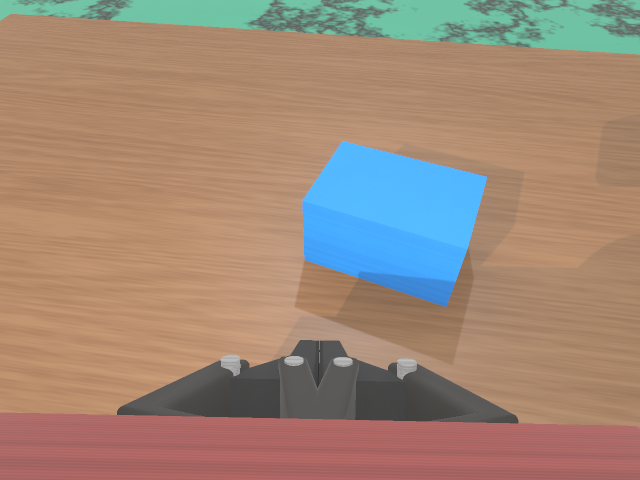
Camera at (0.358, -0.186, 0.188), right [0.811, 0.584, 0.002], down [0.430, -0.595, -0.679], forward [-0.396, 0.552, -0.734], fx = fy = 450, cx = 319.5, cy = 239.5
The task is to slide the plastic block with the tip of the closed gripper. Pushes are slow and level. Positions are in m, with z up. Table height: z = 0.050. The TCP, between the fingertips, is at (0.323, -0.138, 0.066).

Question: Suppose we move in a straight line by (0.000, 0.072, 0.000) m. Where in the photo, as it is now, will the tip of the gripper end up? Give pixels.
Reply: (432, 230)

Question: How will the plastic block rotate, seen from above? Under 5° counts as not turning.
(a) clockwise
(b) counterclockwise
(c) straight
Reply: b

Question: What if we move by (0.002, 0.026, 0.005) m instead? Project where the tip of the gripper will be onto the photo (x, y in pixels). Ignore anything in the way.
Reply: (375, 307)

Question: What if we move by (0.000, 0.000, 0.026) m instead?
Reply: (319, 325)

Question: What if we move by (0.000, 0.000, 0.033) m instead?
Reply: (319, 309)
